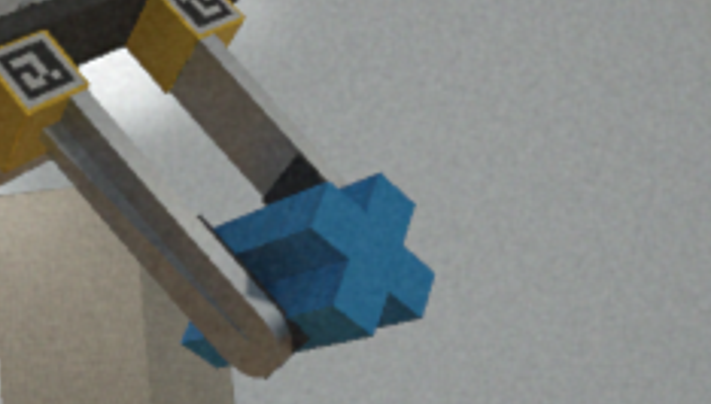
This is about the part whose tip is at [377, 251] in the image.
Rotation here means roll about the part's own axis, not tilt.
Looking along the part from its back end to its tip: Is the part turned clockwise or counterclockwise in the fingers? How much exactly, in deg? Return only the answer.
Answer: clockwise, 28°
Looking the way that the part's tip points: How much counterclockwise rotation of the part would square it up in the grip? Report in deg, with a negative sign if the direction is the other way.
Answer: 28
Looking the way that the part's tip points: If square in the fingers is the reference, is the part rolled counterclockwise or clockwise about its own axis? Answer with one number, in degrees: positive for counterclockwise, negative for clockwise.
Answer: -28
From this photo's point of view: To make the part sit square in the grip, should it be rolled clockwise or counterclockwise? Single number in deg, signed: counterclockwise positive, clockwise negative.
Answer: -28
